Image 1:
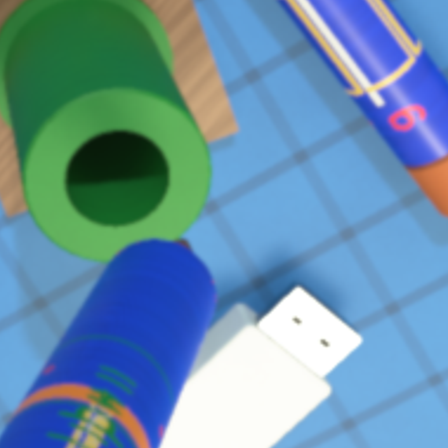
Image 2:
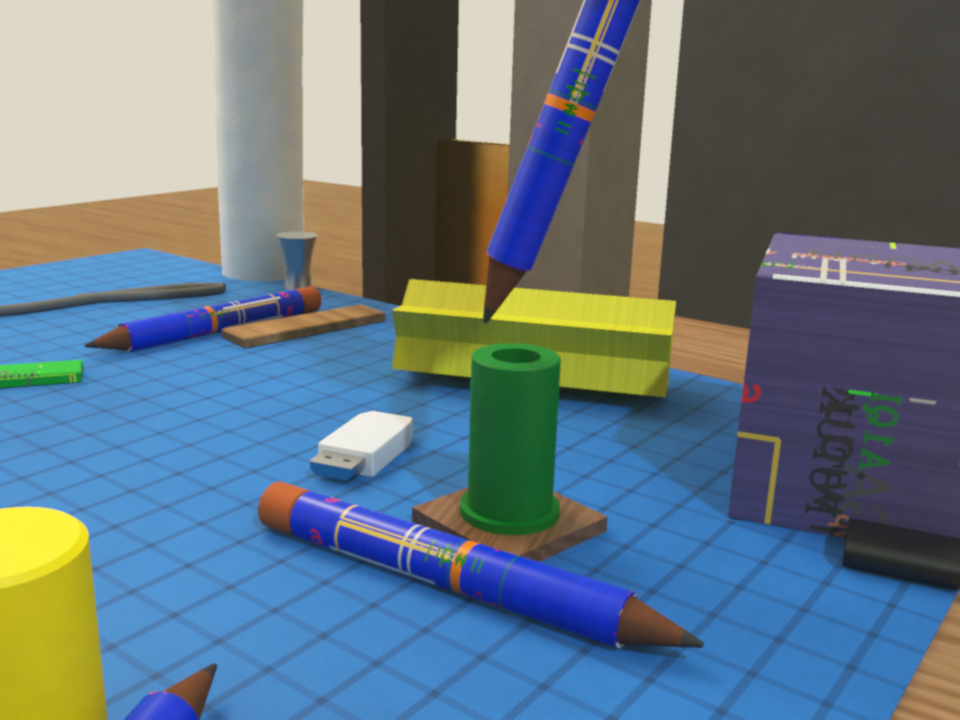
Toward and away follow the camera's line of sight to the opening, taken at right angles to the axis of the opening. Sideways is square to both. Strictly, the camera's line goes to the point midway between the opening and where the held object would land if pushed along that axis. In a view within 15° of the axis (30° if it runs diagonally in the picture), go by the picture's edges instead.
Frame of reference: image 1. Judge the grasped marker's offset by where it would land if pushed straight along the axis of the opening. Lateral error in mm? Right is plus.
4.7 mm

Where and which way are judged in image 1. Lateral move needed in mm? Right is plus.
-4.7 mm

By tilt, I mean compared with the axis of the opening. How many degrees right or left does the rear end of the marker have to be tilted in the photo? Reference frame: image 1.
15.5° right.

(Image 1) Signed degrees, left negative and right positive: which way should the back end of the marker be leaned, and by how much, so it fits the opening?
+15.5°

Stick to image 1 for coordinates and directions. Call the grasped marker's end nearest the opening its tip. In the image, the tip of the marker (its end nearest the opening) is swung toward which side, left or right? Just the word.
right

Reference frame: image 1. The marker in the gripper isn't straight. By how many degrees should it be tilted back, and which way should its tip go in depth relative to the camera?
11.9°, tip toward the camera

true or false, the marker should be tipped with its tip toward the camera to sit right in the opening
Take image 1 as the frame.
true

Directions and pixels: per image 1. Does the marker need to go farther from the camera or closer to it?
Closer to the camera, by 7.2 mm.
